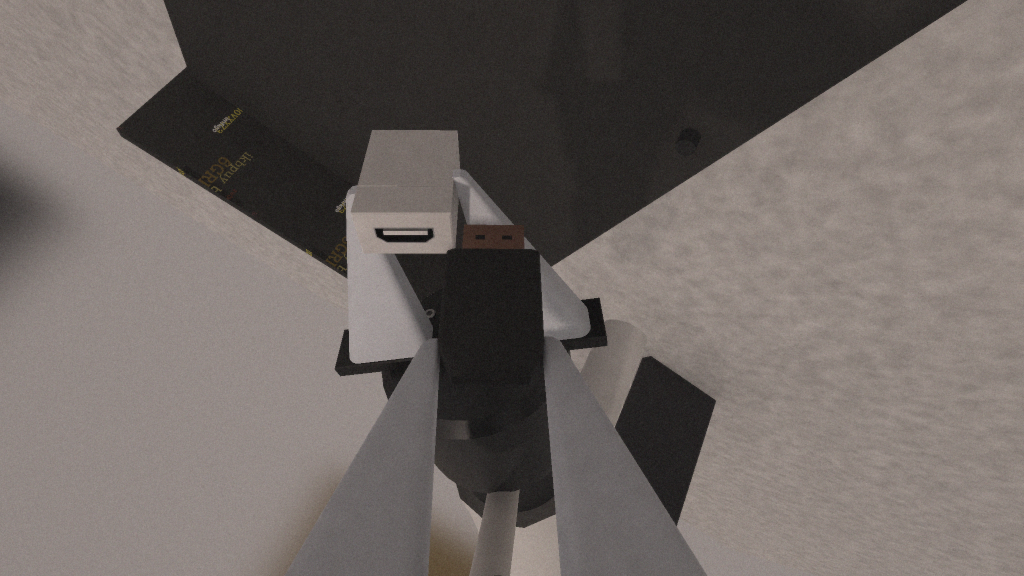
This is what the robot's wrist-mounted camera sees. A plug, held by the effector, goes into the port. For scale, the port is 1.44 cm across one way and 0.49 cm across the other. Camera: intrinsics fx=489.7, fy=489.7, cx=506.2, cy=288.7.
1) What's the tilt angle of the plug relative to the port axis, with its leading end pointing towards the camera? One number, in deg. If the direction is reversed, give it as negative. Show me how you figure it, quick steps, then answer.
If it were straight, the plug would be seen about 45° from end-on
It's seen about 46° from end-on
Its rear end leans 46 - 45 = 1° away from the camera, so its leading end points towards the camera
Final answer: 1
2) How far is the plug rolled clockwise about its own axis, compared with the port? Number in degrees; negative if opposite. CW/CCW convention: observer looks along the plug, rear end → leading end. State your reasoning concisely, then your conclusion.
Across its leading end, its midline runs from (464,230) to (523,231)
Matched to the port, that would run from (464,230) to (523,231)
So it's rolled about 0°
Final answer: 0
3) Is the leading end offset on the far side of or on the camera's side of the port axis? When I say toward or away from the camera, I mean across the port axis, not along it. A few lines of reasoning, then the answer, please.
Leading end at (493,230), port at (405,235)
Gap along the axis ≈ 4.7 mm
Pushed straight in, it lands at (493,217)
Its miss has a component of 26.6 px towards the camera
Scale that way ≈ 2.87 px/mm
Offset = 26.6 / 2.87 = 9.3 mm
Final answer: Camera's side
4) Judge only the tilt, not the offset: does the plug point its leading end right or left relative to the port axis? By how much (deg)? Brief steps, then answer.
Leading end at (493,230)
30 mm back along its center line: (491,338)
If it were straight, that would be at (493,337)
The difference has a component of 2.2 px left
At about 4.95 px/mm, that's 2.2 / 4.95 = 0.4 mm
Its rear end leans asin(0.4 / 30) = 1° that way, so its leading end points right
Final answer: 1° right
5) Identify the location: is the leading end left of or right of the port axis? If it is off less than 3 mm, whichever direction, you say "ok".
Right
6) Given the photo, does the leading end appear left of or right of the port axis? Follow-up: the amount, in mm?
21.5 mm right
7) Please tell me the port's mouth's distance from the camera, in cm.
12.8 cm
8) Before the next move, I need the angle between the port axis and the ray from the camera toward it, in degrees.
47
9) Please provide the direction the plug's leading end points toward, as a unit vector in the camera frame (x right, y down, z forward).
[0.00, -0.79, 0.61]
